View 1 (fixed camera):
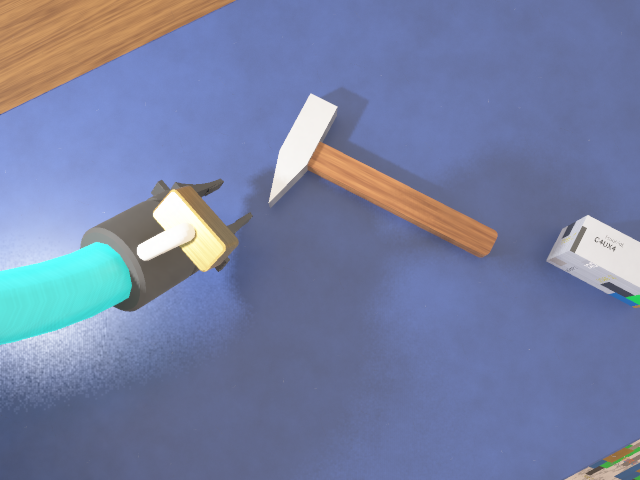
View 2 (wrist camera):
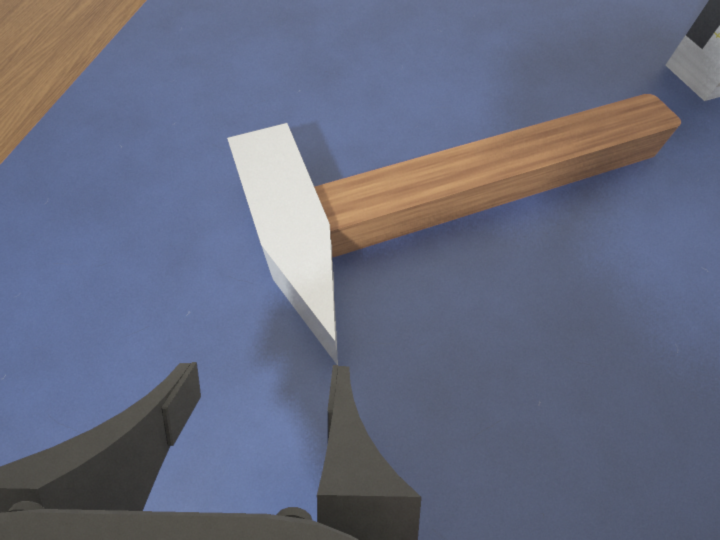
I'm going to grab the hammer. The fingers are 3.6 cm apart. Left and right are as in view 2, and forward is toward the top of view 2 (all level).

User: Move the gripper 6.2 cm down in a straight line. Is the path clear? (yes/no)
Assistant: no
